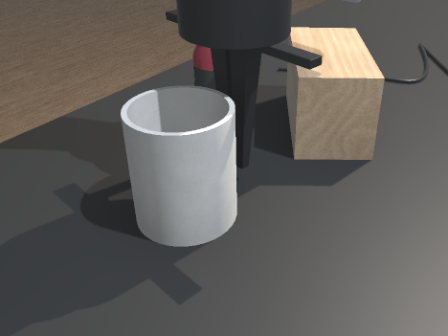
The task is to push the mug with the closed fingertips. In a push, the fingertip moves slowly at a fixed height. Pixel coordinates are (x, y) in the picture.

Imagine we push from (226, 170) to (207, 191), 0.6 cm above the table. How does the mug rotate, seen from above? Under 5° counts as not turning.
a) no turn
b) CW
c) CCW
b
